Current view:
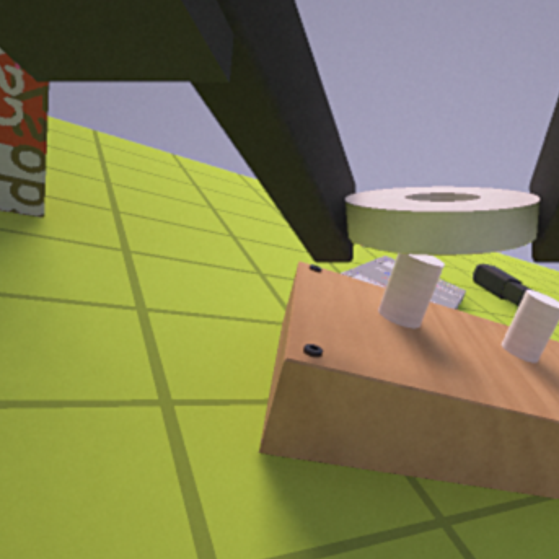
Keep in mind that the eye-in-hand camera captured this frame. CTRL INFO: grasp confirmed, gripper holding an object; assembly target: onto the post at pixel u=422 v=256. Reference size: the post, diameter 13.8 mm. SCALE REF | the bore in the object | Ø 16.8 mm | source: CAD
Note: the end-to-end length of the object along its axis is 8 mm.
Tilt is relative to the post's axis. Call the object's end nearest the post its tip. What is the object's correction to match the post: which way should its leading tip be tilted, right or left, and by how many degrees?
Left, 21 degrees
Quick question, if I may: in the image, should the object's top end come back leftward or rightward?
It should come back 21° rightward.
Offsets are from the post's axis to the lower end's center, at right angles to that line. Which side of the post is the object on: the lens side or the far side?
the lens side
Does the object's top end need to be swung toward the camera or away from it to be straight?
The top end needs to be swung away from the camera.
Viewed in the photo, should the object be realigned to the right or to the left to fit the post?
Left
